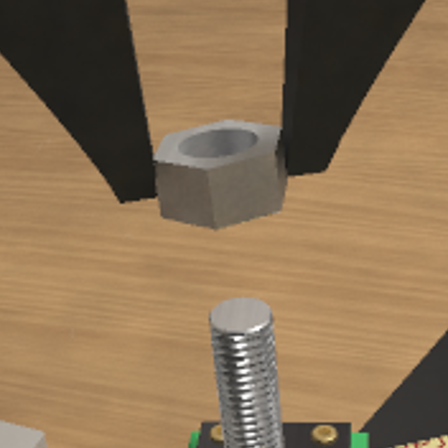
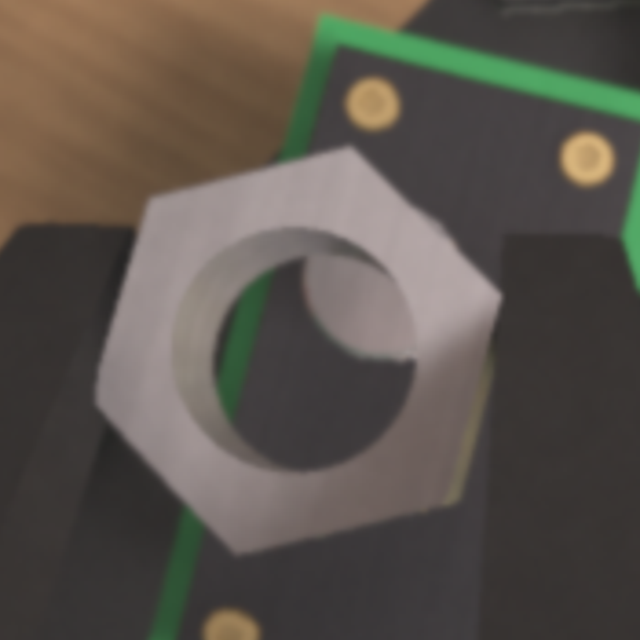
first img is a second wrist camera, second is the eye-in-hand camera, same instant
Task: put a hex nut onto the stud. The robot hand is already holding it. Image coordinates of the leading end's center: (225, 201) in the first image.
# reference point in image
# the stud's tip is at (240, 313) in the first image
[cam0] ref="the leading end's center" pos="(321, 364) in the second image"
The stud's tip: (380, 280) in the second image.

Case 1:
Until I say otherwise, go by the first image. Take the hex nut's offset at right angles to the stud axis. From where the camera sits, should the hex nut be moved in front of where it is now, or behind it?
behind
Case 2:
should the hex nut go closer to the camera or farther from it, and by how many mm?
farther from the camera, 6.1 mm
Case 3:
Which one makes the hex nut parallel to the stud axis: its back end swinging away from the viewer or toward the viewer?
Toward
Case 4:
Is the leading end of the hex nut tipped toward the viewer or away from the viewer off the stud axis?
Toward
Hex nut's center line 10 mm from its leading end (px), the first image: (218, 143)
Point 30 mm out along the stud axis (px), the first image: (224, 163)
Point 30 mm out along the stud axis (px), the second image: (331, 257)
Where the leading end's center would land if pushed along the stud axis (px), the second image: (367, 361)
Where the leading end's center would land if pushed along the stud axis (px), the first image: (239, 333)
